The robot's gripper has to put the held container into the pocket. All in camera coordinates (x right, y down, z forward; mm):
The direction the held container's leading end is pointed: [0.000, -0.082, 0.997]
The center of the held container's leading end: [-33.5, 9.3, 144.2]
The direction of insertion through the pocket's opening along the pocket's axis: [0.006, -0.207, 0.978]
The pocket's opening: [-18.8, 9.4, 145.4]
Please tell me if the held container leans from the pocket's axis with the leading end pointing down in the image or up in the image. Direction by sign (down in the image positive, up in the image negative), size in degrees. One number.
7
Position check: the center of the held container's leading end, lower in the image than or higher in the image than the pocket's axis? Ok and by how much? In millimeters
0.3 mm higher
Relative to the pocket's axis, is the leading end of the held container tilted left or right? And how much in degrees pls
0 degrees
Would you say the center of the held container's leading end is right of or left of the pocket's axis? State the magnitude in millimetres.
14.7 mm left
